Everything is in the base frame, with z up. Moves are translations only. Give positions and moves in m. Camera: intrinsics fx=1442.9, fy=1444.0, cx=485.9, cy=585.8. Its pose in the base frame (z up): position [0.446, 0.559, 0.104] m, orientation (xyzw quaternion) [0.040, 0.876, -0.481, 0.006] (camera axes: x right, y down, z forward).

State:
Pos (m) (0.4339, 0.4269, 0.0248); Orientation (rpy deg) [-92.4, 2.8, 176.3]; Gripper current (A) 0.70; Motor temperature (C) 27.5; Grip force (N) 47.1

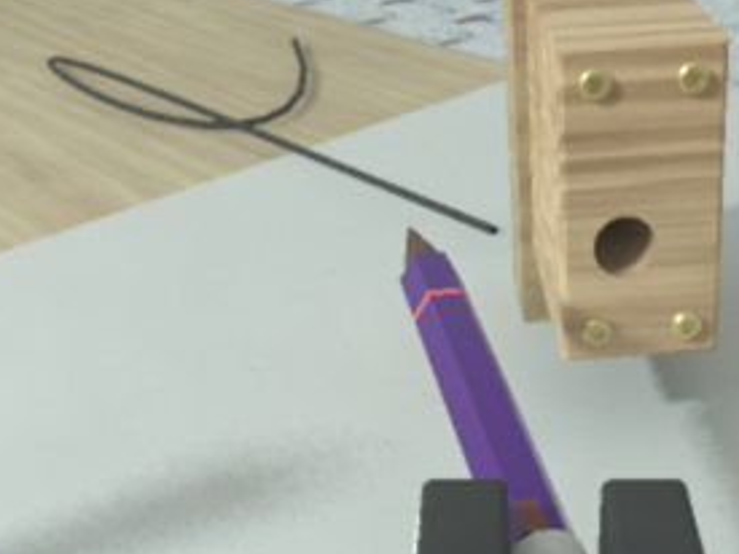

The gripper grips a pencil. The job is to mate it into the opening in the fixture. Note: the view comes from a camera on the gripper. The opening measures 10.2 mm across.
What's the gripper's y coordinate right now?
0.4269
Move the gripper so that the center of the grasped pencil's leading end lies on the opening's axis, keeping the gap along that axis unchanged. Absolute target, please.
(0.3998, 0.4269, 0.0186)
